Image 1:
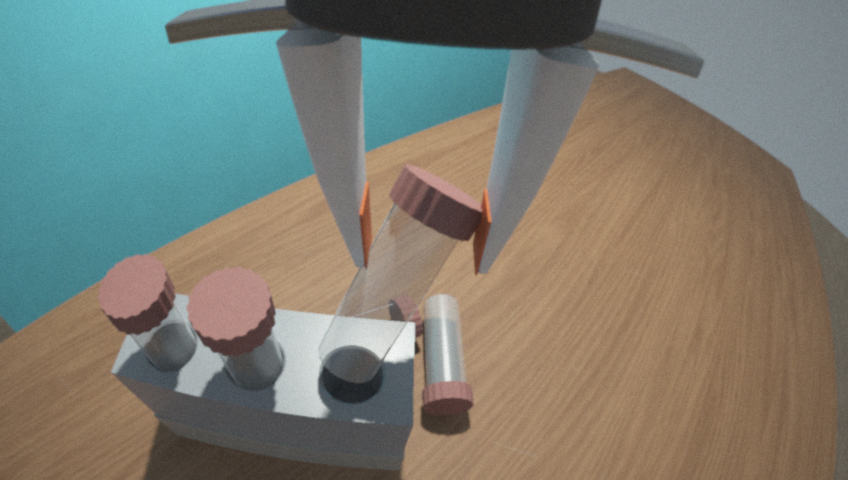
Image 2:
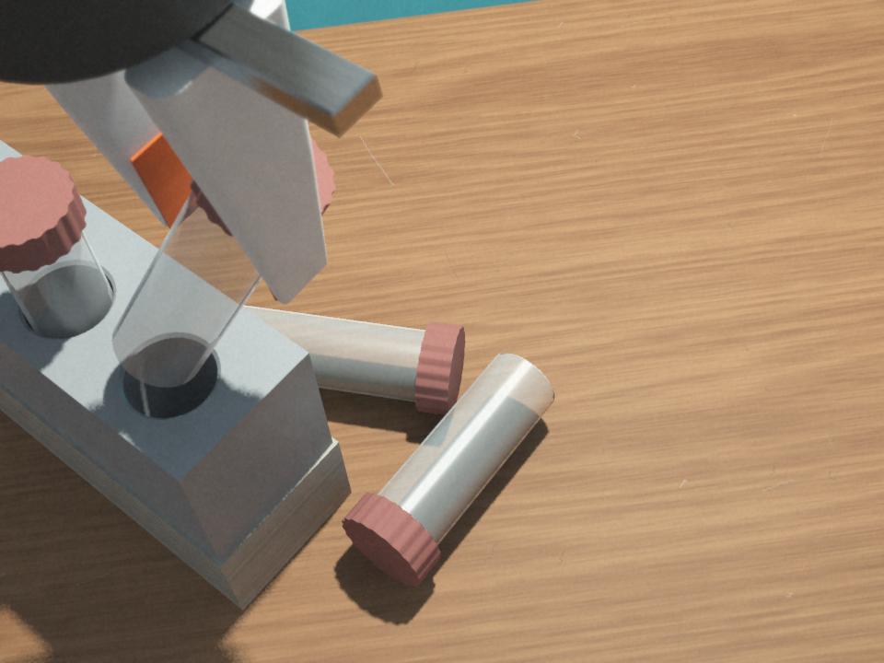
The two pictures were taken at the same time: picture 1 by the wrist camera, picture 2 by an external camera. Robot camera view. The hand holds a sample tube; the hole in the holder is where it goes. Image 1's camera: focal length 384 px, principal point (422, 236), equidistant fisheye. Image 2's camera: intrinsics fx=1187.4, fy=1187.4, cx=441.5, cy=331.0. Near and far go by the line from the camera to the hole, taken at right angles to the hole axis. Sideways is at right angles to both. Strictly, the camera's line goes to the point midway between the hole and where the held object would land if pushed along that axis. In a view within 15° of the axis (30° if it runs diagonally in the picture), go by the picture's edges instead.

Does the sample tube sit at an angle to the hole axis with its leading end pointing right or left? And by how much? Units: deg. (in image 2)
30 degrees left
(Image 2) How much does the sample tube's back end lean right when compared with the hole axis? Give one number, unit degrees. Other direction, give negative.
30
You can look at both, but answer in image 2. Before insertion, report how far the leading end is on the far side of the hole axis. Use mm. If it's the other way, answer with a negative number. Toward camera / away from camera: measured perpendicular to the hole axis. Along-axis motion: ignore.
2.7
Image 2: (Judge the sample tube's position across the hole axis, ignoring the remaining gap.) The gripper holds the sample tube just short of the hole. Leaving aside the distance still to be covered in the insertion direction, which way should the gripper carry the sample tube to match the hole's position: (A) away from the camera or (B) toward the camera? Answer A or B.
B
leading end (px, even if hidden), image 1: (346, 361)
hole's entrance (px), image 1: (352, 373)
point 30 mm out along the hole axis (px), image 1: (350, 340)
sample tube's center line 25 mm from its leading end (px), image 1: (371, 317)
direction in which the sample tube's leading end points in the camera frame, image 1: [-0.49, 0.83, 0.26]
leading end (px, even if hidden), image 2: (156, 349)
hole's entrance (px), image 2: (169, 374)
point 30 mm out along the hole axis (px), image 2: (142, 315)
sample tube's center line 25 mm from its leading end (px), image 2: (187, 300)
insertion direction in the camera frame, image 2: [0.05, 0.56, 0.83]
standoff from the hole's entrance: 10.2 mm
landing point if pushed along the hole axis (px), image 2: (165, 368)
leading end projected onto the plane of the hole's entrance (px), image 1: (346, 371)
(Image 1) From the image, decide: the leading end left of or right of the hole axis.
left
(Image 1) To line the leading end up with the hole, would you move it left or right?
right
